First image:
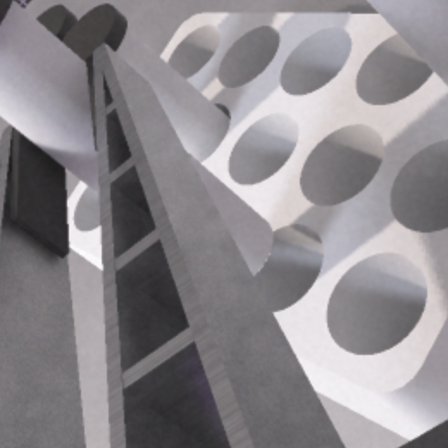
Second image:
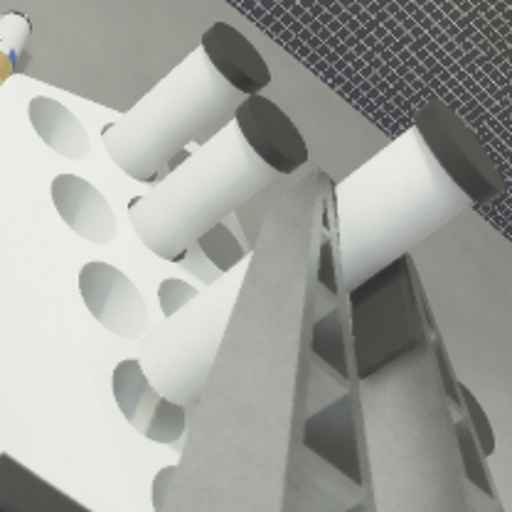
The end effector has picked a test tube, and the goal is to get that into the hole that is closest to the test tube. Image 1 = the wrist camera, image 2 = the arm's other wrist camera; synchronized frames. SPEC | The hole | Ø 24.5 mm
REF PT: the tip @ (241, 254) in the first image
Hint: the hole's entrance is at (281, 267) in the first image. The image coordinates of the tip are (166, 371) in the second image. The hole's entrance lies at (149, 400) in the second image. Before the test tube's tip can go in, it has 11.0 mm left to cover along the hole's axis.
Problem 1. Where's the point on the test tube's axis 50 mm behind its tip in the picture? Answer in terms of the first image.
(98, 135)

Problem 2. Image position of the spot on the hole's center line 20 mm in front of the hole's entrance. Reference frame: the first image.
(229, 225)

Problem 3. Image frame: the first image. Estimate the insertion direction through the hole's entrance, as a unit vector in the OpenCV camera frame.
[0.71, 0.58, 0.40]

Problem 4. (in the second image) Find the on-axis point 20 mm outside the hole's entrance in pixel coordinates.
(202, 362)

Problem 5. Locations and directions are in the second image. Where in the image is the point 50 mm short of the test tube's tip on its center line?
(318, 258)

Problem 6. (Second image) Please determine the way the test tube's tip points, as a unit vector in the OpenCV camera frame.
[-0.74, 0.58, 0.33]

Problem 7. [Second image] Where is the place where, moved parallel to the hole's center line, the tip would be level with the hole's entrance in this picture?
(137, 392)

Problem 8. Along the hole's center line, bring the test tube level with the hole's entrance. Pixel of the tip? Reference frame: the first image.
(269, 276)

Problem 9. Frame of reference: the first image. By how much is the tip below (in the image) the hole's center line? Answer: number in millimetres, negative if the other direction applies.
3.6

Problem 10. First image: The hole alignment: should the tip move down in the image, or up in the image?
up

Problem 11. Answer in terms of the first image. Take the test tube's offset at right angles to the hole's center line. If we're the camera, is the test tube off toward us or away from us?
away from us

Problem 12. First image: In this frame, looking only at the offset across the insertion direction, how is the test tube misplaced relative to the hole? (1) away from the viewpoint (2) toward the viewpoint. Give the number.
1

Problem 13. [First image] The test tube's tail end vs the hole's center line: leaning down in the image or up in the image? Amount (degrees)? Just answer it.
up, 1.1°

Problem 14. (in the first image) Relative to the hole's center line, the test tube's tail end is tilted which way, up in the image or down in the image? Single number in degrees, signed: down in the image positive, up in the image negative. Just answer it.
-1.1

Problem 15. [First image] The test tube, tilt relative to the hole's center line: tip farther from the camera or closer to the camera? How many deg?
closer, 1.8°

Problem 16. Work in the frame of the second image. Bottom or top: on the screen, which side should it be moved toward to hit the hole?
bottom

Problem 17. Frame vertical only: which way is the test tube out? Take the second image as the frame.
Toward the top

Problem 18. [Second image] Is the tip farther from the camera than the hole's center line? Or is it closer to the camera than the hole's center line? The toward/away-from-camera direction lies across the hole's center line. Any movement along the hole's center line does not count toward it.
closer
